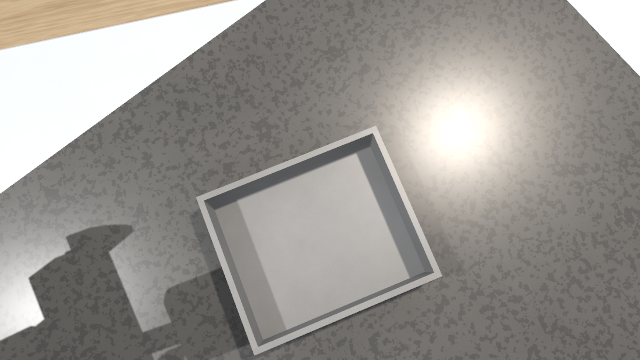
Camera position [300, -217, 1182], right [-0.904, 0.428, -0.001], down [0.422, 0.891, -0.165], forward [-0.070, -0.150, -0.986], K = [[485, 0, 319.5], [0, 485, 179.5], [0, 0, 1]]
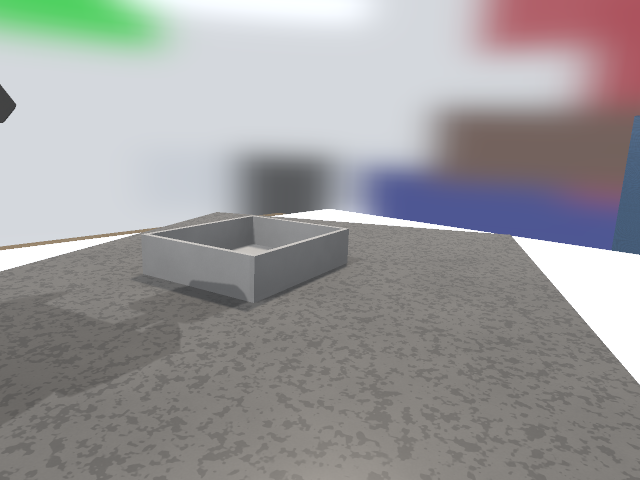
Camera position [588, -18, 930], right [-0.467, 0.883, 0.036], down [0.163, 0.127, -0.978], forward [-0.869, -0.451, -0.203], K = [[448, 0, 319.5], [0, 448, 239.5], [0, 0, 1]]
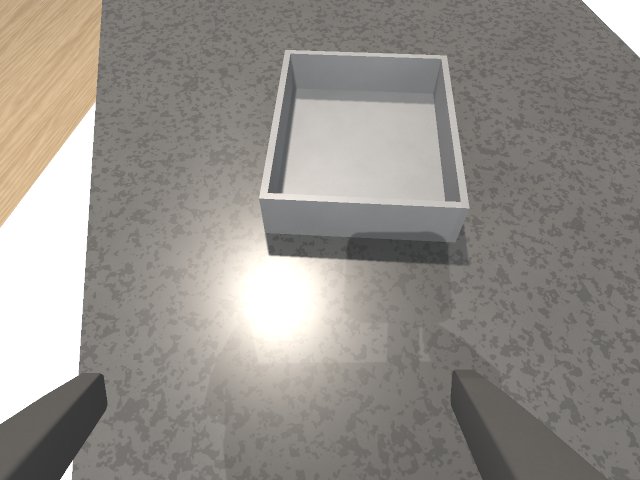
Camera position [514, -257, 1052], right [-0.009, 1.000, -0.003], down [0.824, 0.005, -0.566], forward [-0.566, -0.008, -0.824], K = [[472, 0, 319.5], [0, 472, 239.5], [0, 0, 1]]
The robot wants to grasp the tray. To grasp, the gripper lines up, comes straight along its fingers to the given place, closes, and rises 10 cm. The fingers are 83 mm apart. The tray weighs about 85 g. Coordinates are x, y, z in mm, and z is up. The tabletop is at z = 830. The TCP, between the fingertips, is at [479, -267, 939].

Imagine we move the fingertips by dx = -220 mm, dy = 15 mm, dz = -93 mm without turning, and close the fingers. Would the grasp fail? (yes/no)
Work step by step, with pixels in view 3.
Open fingertips: [267, 101] and [392, 100]
Their height above the table: 15 mm
Way in: clear.
The fingers overlap it by 29 mm from their tips.
Width at the pads: 7 mm
Once gripped, the pads press on it head-on.
Weight: about 85 g
Center of mass: [362, 144]
The pads can hold that.
Answer: no

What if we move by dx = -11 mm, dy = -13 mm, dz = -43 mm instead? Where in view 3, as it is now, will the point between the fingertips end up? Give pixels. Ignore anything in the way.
[250, 395]

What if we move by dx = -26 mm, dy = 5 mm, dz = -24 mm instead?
[304, 328]

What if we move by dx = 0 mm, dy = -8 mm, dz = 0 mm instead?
[244, 387]

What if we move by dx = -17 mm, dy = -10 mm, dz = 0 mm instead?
[244, 321]

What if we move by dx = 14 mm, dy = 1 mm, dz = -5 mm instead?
[283, 454]

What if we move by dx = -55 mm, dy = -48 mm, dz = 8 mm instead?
[124, 190]

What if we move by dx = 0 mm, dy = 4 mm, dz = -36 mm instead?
[299, 424]

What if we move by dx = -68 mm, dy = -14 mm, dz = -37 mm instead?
[260, 241]
